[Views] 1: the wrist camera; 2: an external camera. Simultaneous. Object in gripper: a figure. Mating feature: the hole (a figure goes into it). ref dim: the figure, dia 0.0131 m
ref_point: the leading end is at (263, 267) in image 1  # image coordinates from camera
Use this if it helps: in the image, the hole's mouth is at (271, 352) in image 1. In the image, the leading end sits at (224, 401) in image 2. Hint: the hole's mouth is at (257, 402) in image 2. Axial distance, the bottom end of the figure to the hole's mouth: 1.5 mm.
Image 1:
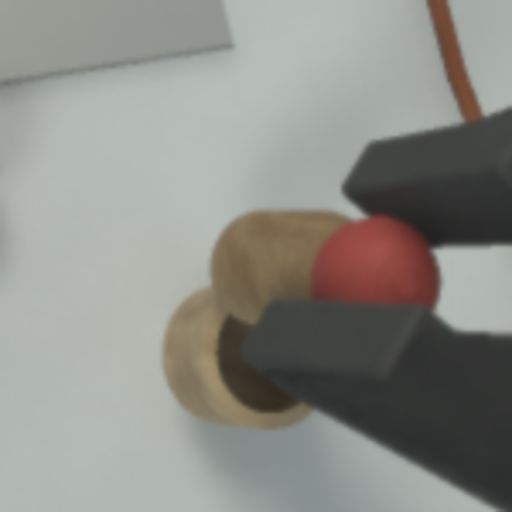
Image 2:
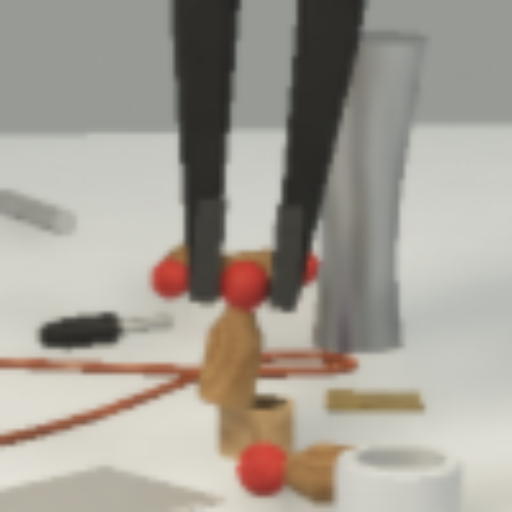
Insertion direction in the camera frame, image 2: [-0.01, 0.99, 0.13]
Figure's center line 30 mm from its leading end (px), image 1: (390, 284)
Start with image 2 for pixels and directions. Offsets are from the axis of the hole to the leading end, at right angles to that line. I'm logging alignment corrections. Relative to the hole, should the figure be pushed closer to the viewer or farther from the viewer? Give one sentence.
It should be pushed farther from the viewer.
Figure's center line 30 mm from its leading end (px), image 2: (247, 273)
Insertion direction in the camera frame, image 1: [-0.43, 0.08, 0.90]
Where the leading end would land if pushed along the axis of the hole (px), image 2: (224, 408)
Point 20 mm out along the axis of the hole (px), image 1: (365, 349)
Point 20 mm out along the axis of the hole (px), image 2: (258, 316)
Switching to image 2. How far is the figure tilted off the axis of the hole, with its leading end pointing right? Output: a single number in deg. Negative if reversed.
-9
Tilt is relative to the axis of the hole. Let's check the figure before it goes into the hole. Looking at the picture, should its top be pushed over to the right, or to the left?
Left
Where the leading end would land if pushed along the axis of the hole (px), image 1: (257, 268)
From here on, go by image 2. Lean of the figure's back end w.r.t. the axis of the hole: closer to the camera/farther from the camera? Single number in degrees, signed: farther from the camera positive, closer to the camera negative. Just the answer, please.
0
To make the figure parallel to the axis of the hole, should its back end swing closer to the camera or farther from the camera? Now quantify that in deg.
0 degrees
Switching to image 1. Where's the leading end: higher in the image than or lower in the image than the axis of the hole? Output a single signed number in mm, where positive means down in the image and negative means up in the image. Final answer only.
-9.7
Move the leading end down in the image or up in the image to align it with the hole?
Down
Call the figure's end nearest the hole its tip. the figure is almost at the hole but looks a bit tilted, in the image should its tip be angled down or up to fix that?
its tip should be angled down.
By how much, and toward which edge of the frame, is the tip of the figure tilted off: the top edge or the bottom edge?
7° toward the top edge
